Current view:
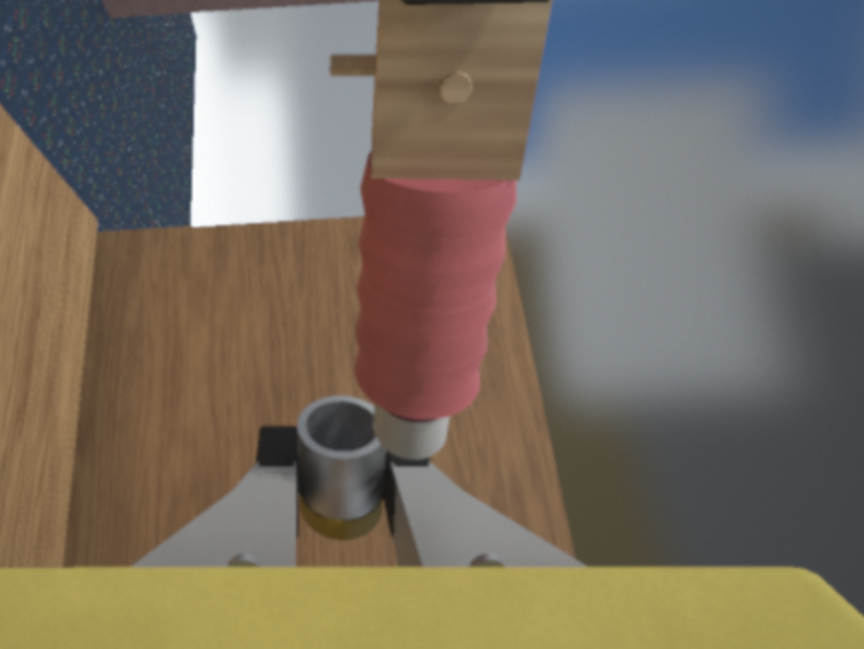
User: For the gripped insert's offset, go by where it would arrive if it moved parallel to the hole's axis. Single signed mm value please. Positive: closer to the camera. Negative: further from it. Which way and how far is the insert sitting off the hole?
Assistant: 5.8

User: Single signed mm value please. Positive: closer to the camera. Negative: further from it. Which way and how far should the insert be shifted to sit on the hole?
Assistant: -5.8

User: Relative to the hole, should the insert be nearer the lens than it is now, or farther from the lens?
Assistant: Farther

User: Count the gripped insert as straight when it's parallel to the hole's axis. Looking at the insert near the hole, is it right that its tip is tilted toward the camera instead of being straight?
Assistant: No

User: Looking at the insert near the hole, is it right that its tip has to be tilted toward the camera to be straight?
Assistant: Yes

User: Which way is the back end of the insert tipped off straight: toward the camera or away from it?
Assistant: The back end is tipped toward the camera.

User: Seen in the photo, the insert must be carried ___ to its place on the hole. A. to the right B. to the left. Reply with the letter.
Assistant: B
